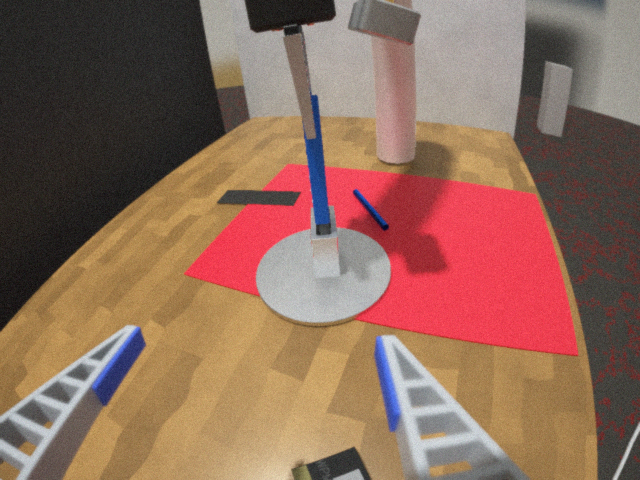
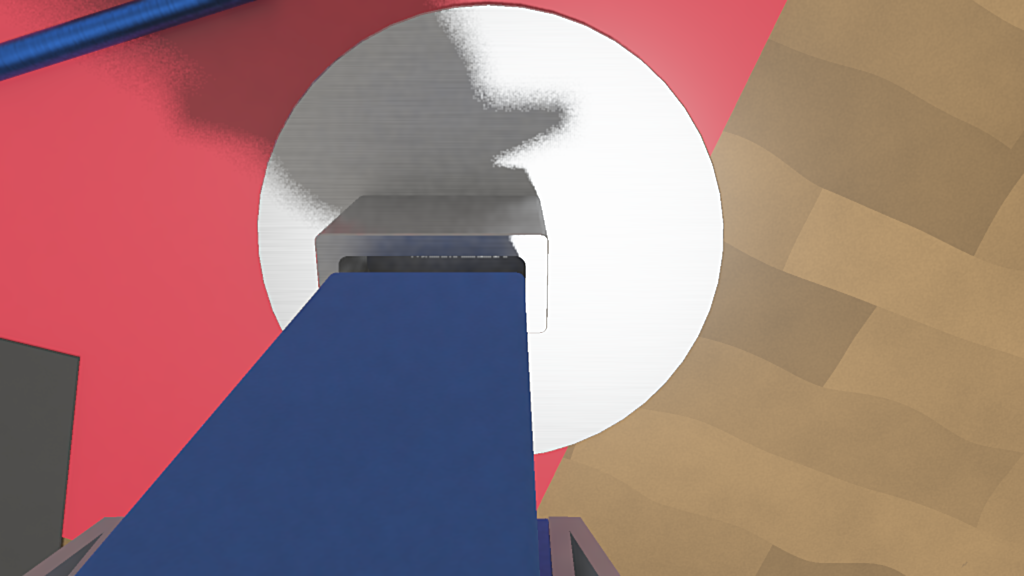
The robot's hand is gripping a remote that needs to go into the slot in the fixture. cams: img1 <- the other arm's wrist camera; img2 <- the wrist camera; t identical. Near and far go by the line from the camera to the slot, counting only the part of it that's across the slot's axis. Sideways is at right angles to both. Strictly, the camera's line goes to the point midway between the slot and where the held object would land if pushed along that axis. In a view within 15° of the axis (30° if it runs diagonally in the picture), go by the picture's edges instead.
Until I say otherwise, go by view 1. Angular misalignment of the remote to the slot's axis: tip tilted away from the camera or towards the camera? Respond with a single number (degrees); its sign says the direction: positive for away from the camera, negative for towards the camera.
-0.1
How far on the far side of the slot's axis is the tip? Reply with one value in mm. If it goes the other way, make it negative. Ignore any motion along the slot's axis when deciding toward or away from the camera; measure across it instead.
0.0
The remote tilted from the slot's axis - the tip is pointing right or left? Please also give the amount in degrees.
0.0°
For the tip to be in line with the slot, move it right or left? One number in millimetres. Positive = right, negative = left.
0.0
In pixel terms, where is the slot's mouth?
x=323, y=221
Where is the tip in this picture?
x=322, y=211
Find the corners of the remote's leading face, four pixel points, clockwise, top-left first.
x=316, y=201, x=326, y=200, x=328, y=223, x=316, y=224
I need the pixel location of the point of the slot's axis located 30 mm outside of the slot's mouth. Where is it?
x=320, y=193
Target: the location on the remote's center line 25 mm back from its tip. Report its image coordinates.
x=319, y=188
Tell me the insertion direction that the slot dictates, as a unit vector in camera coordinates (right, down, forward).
[0.09, 0.78, 0.62]
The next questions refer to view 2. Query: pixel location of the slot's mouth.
x=432, y=285
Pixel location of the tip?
x=427, y=299
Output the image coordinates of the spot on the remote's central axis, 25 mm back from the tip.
x=412, y=343
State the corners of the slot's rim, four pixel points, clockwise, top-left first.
x=337, y=255, x=526, y=255, x=526, y=313, x=341, y=313
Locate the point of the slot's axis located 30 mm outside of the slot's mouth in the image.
x=416, y=332
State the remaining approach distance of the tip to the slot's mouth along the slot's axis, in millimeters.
10.5 mm
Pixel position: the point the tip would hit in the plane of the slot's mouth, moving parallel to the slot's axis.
x=432, y=285
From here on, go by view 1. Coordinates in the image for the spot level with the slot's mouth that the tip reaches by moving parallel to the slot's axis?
x=323, y=221
